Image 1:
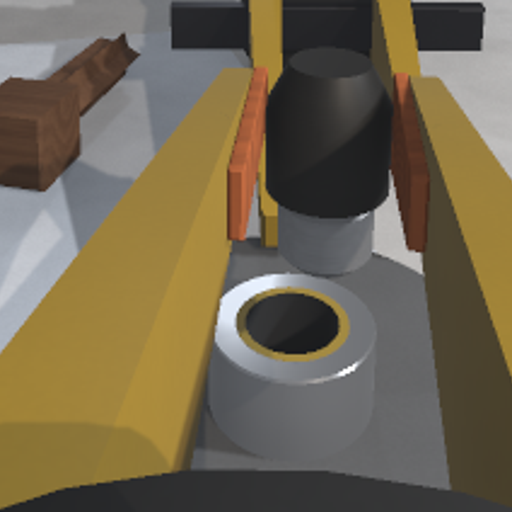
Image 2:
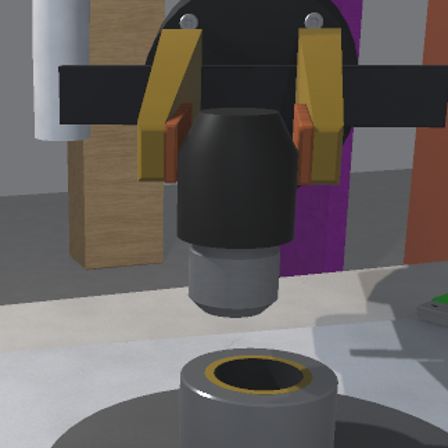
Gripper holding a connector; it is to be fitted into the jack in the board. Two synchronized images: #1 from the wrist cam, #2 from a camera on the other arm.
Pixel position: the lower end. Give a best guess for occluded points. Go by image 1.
[324, 258]
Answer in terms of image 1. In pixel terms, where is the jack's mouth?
[292, 322]
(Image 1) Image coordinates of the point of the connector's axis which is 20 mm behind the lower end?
[327, 152]
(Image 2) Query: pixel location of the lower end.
[232, 308]
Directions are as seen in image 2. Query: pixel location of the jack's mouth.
[258, 373]
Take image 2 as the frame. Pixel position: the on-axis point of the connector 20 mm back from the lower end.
[236, 202]
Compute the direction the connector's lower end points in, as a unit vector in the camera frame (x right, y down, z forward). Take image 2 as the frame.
[0.01, 0.95, 0.32]
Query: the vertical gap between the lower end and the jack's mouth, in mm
13
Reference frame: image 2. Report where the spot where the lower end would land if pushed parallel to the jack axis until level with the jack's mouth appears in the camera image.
[230, 372]
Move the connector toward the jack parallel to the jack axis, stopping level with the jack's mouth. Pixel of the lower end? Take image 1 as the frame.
[322, 323]
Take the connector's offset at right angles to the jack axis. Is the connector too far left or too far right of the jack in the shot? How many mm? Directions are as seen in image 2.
Left, 5 mm
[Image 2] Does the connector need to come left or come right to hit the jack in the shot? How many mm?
Right, 5 mm
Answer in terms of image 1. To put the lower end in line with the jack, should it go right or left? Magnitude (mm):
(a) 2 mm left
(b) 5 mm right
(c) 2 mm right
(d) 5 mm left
d
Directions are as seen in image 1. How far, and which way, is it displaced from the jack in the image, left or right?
5 mm right
